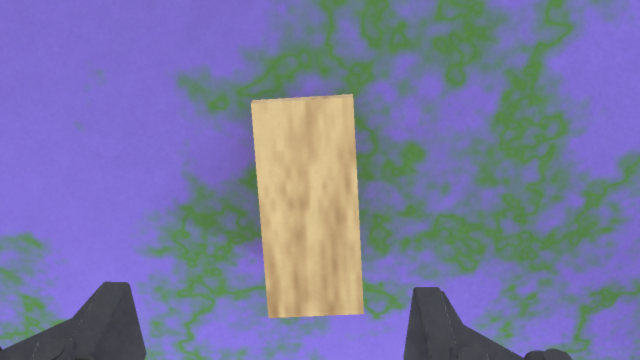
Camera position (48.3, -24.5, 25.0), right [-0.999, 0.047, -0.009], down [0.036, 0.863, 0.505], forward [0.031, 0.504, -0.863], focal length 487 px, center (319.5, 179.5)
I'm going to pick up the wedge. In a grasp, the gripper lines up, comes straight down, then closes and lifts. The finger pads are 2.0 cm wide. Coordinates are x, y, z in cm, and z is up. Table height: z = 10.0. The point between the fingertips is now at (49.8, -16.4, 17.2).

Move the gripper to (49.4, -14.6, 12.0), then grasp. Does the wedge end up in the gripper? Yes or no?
Yes

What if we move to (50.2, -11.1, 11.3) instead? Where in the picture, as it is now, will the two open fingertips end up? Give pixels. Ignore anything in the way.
(210, 303) and (367, 305)
